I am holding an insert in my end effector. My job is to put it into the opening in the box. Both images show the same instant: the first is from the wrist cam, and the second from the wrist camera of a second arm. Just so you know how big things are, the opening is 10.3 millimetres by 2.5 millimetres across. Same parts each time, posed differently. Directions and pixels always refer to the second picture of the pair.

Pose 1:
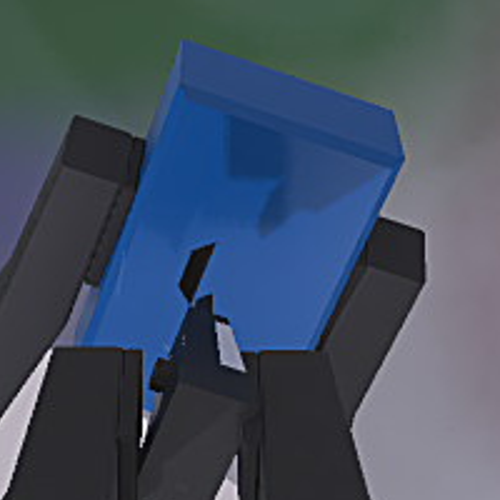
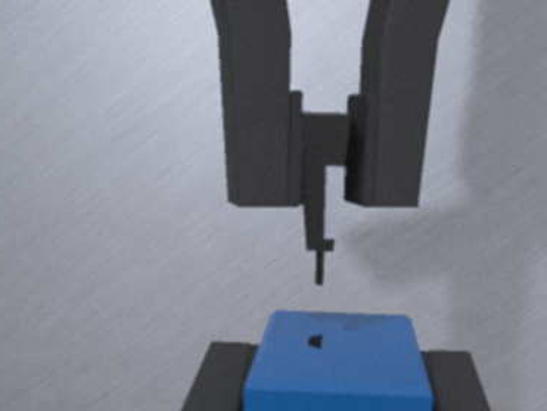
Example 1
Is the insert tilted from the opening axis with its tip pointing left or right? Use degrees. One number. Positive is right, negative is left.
0

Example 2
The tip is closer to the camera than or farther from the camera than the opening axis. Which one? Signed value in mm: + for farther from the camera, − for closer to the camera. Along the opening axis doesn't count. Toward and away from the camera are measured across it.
0.0

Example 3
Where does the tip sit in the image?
(319, 281)

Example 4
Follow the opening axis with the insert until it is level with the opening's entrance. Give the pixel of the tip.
(317, 341)

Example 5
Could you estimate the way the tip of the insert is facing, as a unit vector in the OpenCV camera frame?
[-0.02, 0.96, 0.29]

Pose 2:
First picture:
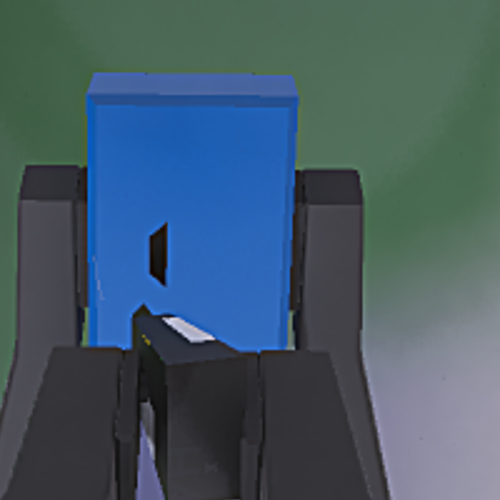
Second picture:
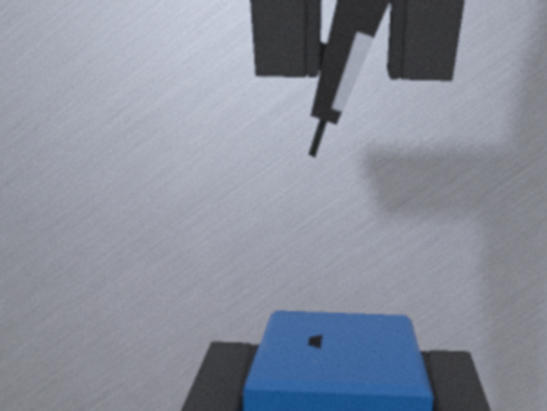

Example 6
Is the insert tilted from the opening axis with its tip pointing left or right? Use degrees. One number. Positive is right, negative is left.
-17

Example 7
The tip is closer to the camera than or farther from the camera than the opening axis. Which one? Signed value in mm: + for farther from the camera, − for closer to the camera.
0.9

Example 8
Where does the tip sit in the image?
(312, 154)

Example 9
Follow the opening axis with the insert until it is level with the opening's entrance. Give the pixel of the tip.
(306, 339)

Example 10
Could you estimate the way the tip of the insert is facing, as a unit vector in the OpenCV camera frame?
[-0.31, 0.90, 0.31]
